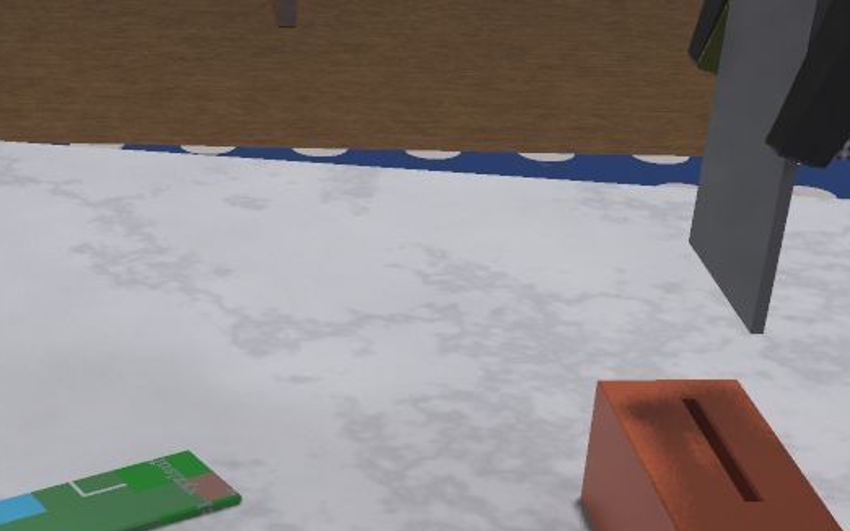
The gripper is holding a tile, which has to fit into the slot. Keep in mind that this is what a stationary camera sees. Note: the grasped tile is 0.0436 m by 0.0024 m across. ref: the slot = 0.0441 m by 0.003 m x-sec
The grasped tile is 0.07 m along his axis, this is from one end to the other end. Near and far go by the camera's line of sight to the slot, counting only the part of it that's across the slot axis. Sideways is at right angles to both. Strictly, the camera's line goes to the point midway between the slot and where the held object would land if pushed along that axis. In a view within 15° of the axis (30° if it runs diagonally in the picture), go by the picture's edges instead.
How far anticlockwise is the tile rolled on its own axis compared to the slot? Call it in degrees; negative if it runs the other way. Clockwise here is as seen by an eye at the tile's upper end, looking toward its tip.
-1

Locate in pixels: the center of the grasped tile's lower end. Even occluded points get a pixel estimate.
(723, 286)

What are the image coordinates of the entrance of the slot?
(719, 445)

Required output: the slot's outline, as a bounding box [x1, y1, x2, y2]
[681, 397, 760, 500]

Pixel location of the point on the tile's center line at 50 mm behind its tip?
(771, 29)

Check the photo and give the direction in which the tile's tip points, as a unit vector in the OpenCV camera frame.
[0.00, 0.86, 0.52]

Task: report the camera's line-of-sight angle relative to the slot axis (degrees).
63°

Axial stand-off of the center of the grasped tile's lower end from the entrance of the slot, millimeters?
35.3 mm

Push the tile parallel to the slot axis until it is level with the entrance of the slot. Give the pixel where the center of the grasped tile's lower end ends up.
(694, 444)

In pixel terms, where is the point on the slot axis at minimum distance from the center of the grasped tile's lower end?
(749, 286)

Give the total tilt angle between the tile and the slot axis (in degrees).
1°
